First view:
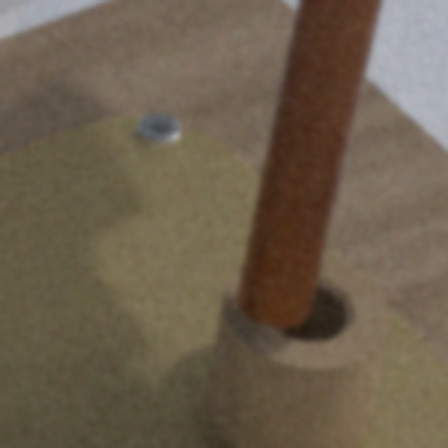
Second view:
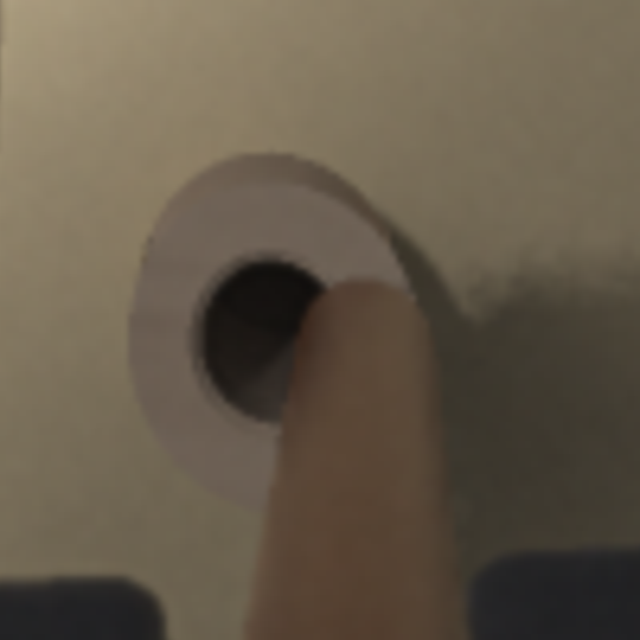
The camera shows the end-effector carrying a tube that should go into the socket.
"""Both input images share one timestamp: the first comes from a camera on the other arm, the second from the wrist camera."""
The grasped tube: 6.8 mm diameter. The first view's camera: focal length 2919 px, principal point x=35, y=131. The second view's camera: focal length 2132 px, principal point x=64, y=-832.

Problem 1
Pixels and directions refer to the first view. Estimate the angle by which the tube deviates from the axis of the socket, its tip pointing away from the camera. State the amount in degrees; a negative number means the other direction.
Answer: -3
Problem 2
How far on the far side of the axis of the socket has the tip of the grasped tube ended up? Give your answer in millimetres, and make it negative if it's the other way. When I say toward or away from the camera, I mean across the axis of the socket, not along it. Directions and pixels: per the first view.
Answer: -3.5
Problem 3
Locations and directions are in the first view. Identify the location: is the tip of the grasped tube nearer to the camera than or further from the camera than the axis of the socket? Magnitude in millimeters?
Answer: 3.5 mm nearer
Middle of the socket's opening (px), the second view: x=274, y=343
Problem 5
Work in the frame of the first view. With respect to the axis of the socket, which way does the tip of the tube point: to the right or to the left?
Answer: Left
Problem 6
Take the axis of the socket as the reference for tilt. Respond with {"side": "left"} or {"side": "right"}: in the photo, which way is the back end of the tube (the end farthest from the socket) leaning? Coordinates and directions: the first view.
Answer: {"side": "right"}
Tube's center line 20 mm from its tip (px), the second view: x=363, y=454
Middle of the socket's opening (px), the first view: x=306, y=307
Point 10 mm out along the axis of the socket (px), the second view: x=276, y=387
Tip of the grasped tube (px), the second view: x=367, y=353
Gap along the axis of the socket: 3.4 mm
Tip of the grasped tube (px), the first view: x=273, y=301
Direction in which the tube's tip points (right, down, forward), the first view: [-0.11, 0.77, 0.63]
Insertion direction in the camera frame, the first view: [-0.06, 0.75, 0.66]
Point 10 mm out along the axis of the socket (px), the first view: x=320, y=225
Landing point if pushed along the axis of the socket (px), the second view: x=363, y=339
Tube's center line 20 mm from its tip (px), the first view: x=313, y=124
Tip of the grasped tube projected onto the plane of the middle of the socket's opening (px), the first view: x=269, y=329
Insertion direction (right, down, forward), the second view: [0.08, 0.32, 0.94]
